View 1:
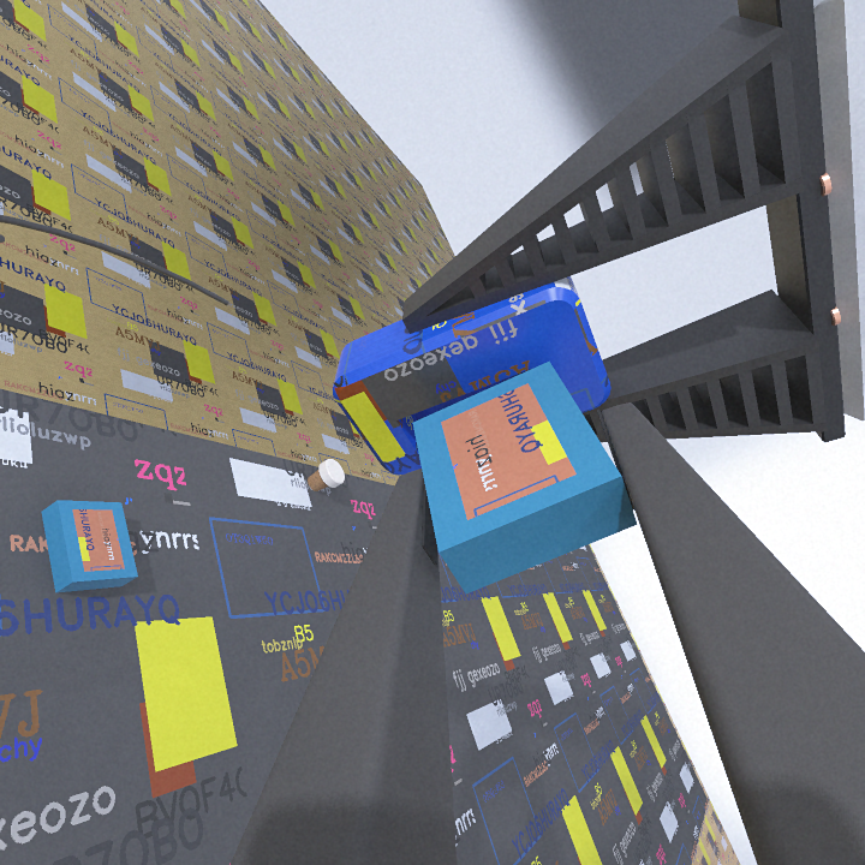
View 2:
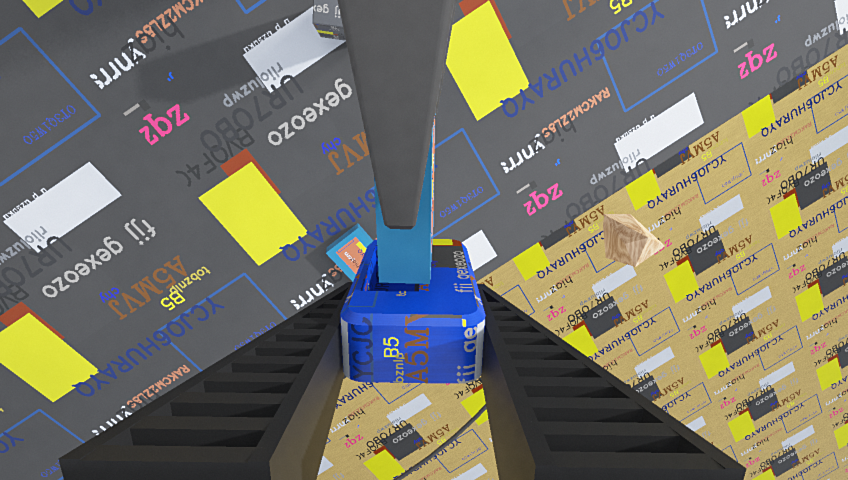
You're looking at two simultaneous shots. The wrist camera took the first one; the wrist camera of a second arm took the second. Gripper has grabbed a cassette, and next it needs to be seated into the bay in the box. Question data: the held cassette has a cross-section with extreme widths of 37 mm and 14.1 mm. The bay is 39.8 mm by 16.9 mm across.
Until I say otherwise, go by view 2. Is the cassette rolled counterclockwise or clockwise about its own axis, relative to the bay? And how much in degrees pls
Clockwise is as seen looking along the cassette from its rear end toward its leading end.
2° clockwise
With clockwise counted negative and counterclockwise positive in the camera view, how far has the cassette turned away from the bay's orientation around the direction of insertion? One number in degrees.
-2°
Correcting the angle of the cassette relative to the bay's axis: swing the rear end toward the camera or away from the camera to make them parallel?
Away
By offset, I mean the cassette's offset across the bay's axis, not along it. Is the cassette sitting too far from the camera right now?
No
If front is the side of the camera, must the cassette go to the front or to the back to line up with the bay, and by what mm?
To the back, 6 mm.
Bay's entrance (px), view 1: (475, 418)
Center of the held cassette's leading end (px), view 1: (489, 413)
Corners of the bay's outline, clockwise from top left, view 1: (396, 420), (534, 367), (555, 415), (423, 462)
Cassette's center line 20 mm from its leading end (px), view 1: (508, 460)
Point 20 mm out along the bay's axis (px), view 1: (479, 467)
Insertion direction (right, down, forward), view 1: [0.01, -0.62, 0.78]
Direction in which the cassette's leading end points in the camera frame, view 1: [-0.14, -0.57, 0.81]
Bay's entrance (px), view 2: (394, 266)
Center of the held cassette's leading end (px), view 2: (409, 251)
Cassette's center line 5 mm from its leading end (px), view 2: (409, 237)
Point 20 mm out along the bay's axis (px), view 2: (394, 207)
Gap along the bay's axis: 7 mm
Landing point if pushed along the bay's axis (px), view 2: (409, 272)
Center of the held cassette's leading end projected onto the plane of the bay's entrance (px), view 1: (488, 396)
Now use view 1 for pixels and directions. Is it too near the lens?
Yes
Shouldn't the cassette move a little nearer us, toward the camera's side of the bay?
No
